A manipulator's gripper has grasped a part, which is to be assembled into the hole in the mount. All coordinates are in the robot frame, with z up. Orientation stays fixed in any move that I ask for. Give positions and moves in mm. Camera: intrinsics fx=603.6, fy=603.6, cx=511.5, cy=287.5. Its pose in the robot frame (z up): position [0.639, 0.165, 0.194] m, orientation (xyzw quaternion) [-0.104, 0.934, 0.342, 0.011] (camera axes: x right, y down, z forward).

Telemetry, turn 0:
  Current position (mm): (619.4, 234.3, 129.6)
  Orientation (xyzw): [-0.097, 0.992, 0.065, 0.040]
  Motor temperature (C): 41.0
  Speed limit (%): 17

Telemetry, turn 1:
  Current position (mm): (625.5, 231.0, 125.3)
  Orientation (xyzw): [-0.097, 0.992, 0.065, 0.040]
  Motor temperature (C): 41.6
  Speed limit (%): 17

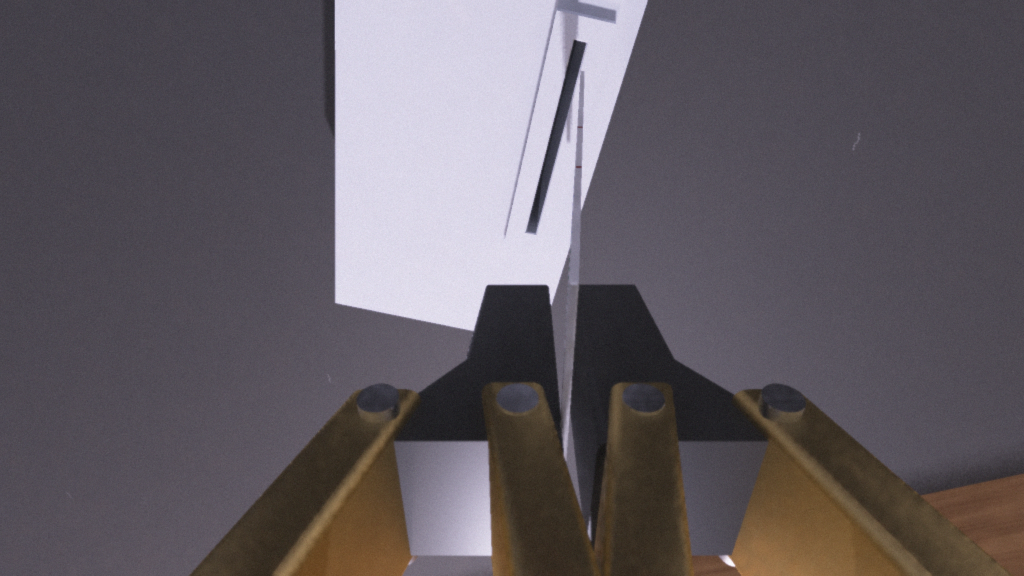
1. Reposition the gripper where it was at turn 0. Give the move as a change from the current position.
(-6.1, 3.3, 4.3)

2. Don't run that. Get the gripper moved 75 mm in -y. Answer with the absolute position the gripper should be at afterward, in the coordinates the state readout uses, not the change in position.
(625.5, 156.0, 125.3)

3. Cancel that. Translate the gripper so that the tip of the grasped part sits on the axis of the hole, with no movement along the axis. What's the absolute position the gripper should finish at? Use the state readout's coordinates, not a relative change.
(631.5, 232.5, 125.3)
